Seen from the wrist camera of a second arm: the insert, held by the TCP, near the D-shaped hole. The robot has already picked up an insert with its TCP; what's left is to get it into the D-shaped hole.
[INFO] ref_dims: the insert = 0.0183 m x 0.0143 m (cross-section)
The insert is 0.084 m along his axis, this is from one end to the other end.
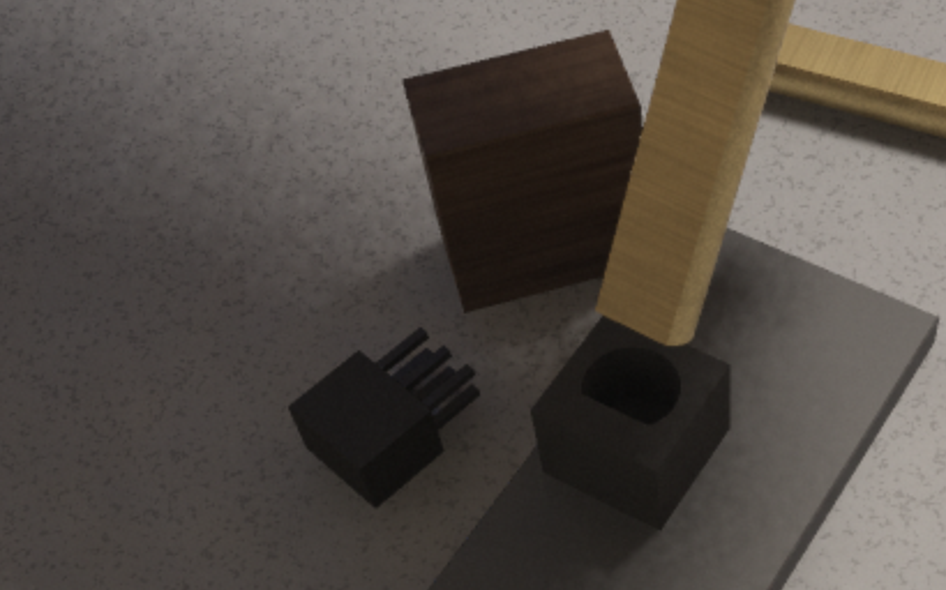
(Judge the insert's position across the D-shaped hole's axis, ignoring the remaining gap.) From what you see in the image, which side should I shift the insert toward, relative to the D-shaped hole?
The left
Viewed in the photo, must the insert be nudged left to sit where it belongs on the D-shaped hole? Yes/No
Yes
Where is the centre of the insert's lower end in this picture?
(644, 321)
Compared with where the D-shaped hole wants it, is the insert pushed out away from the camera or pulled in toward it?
Pulled in
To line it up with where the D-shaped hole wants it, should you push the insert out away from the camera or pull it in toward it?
Push out
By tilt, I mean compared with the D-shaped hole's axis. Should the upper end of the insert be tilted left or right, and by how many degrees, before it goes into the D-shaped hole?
Left, 19 degrees
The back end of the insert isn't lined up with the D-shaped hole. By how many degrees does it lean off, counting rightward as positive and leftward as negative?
+19°
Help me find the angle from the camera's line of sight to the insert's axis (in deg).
67
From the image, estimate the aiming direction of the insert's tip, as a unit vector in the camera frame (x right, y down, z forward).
[-0.26, 0.83, 0.50]
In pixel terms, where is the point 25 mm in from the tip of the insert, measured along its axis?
(681, 190)
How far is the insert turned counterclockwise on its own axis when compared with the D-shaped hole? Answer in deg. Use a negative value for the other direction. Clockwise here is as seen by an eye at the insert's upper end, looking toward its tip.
-1
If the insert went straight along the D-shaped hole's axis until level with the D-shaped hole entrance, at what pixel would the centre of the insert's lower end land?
(654, 445)
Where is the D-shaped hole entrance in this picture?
(631, 387)
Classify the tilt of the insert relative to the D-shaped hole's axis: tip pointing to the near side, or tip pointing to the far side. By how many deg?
27° to the near side
